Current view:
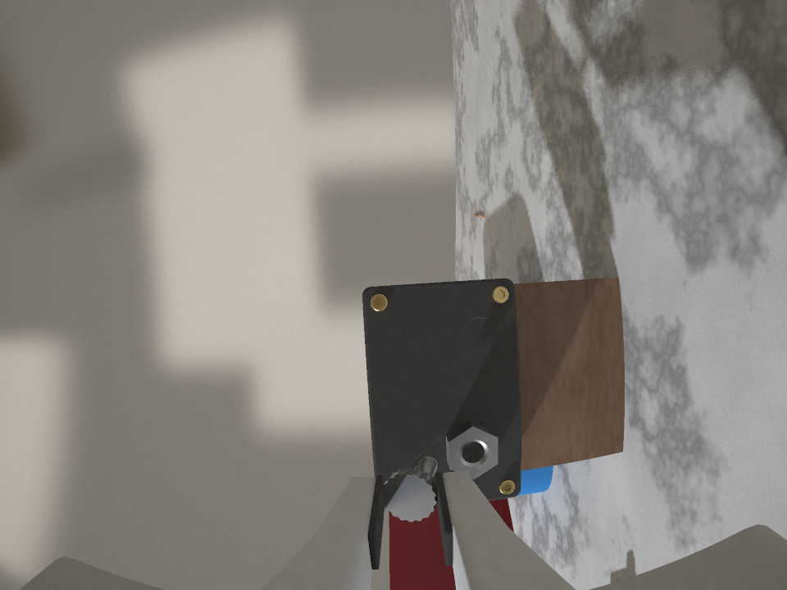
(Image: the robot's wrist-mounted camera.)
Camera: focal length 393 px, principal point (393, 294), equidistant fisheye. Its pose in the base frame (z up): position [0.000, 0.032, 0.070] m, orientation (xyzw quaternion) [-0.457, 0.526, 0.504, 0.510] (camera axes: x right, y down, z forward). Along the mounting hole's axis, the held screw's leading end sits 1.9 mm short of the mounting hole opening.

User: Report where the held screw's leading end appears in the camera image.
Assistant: (428, 464)

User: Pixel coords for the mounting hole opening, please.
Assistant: (473, 453)

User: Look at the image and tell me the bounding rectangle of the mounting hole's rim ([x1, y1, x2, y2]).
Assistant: [462, 442, 485, 464]

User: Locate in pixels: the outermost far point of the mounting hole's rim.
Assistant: (476, 463)

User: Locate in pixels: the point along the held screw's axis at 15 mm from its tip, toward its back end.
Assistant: (416, 484)

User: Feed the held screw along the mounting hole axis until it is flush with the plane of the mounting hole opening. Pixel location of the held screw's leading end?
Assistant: (428, 462)

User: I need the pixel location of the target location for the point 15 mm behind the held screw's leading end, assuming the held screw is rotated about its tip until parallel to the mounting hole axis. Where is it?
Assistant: (431, 483)

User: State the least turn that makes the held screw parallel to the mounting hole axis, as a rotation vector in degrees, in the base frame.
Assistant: [15, 0, 1]

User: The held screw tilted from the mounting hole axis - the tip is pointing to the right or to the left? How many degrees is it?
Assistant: 15° right

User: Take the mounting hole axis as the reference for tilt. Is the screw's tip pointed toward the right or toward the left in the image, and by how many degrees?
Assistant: Toward the right, 15°

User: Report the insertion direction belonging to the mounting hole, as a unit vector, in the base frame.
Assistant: [0.00, 1.00, 0.00]

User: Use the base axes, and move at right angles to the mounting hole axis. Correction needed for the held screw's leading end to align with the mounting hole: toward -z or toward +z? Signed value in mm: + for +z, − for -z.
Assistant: -14.4
